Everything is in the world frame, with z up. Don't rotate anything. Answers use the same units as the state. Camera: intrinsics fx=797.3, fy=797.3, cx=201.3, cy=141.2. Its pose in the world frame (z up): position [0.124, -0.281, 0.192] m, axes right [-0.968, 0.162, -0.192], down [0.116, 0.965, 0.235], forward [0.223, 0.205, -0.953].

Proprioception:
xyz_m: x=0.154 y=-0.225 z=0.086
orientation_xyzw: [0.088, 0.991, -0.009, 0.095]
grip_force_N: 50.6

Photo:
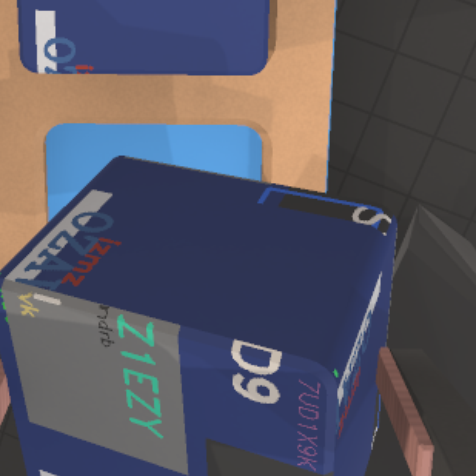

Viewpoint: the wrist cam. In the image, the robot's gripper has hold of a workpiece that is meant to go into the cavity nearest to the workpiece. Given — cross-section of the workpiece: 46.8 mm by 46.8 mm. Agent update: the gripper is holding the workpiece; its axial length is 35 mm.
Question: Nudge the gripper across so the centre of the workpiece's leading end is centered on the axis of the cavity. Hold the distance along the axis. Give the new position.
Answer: x=0.174 y=-0.219 z=0.090
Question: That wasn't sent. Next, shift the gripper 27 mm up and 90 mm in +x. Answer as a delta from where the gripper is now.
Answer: x=0.090 y=0.000 z=0.027
